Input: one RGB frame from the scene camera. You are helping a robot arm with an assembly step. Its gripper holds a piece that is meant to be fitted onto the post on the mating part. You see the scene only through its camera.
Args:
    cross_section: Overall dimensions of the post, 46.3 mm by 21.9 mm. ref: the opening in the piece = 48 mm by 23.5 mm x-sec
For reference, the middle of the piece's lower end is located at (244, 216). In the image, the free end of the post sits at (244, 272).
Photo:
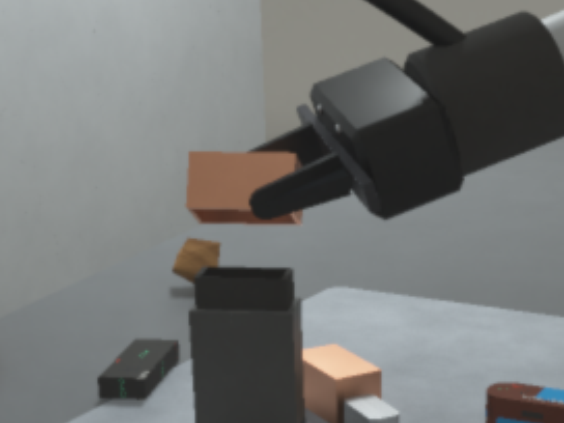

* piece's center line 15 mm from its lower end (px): (246, 187)
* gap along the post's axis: 28 mm
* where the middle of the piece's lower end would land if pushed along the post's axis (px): (247, 270)
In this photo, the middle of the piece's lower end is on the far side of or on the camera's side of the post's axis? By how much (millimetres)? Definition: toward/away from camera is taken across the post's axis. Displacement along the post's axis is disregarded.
Hard to tell from this view: probably between 6 mm to the camera's side and 11 mm to the far side. I'd look again from closer, or from another side.
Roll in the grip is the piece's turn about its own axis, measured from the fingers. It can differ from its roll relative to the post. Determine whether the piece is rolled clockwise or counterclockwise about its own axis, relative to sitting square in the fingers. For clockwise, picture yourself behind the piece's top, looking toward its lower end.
clockwise
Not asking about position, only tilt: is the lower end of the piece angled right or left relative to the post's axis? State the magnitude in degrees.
left, 5°
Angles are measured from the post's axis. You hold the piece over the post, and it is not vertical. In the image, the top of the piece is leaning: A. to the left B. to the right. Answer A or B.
B
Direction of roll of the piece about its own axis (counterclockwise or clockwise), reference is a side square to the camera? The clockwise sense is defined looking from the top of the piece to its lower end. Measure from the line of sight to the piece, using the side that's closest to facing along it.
clockwise
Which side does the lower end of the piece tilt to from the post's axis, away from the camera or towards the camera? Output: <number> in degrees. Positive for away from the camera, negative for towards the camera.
-29
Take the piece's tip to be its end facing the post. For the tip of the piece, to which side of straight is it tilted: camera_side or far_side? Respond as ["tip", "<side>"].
["tip", "camera_side"]
